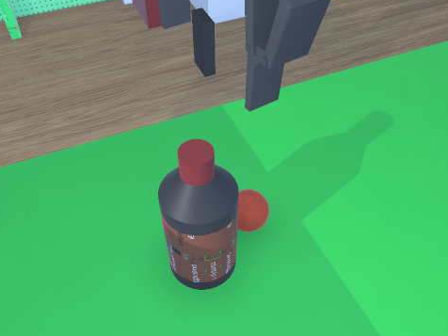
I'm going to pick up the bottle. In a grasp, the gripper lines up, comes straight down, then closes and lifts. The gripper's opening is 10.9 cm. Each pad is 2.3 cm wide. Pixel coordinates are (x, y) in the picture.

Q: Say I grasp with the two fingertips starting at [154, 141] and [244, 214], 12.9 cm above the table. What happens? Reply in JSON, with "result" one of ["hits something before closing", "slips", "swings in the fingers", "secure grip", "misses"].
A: {"result": "secure grip"}
